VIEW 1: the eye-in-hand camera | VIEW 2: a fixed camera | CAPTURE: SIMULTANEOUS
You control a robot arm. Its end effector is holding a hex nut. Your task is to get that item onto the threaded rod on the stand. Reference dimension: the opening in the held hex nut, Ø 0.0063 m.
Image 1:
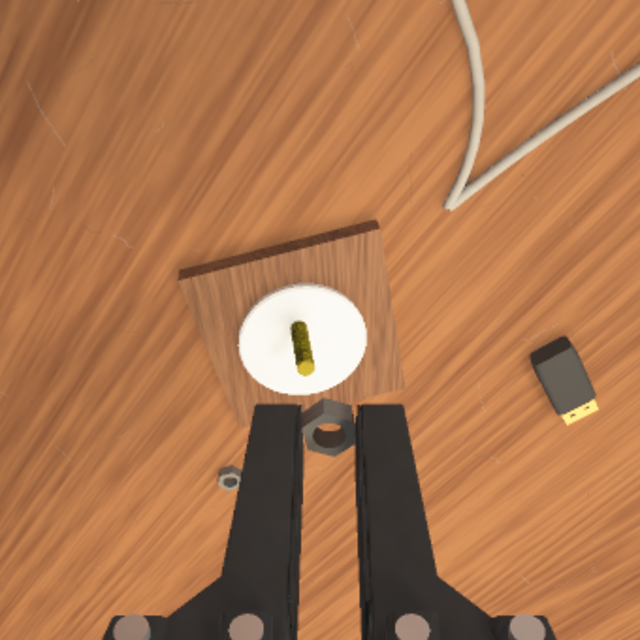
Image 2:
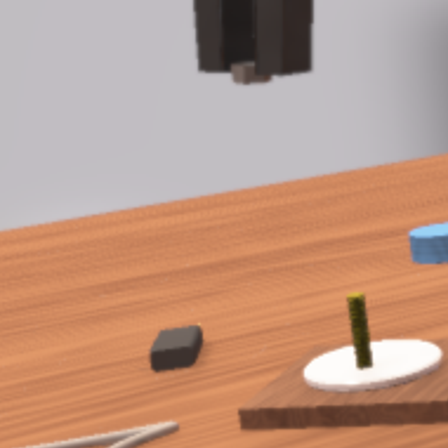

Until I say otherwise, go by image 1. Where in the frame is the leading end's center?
[329, 418]
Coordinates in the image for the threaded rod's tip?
[306, 369]
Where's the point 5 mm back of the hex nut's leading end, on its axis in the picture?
[329, 435]
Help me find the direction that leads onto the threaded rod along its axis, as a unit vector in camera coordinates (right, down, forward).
[-0.13, -0.70, 0.70]
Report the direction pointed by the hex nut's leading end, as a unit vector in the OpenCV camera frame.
[0.01, -0.69, 0.72]
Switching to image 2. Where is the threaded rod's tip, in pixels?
[355, 294]
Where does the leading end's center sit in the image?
[252, 81]
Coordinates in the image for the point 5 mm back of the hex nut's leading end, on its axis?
[251, 63]
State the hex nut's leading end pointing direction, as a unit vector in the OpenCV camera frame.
[0.00, 0.98, 0.20]
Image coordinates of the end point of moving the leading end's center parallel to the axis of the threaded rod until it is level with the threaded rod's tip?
[287, 331]
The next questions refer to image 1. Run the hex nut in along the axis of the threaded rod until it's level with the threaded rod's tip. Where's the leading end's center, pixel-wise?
[295, 247]
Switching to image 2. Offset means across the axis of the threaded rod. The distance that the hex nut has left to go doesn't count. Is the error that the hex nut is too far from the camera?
No
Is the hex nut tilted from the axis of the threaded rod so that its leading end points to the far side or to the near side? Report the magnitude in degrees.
far side, 6 degrees
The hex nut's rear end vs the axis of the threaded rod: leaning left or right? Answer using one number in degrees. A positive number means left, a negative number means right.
-6
